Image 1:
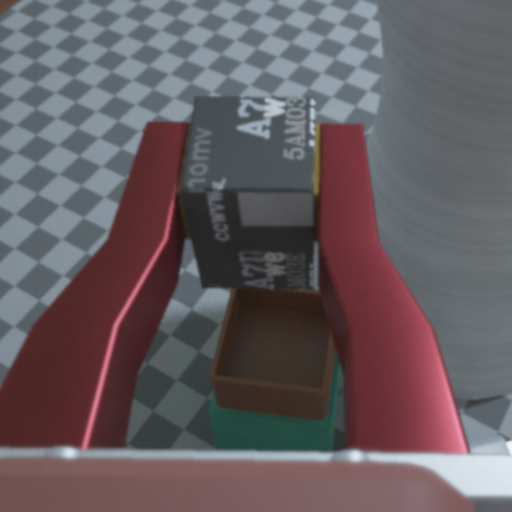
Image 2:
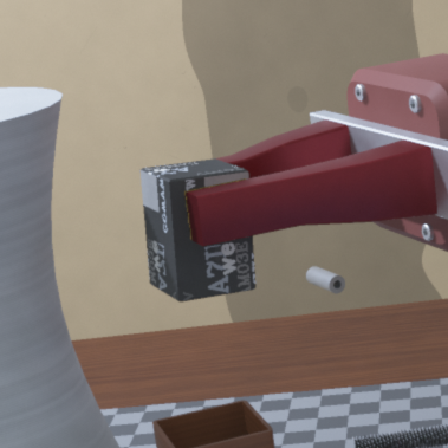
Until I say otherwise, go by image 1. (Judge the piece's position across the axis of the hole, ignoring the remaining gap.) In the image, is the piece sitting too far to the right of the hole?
No

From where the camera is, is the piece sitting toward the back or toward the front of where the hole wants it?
front

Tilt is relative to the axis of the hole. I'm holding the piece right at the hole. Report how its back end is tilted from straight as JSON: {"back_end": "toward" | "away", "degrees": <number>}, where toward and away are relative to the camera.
{"back_end": "toward", "degrees": 4}

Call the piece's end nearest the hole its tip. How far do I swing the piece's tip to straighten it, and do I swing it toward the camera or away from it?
4°, toward the camera

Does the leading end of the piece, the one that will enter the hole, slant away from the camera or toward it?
away

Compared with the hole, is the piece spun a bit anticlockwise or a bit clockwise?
anticlockwise

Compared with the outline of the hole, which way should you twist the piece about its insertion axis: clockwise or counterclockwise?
Twist it clockwise.

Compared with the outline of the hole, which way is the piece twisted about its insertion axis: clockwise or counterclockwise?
It's twisted counterclockwise.
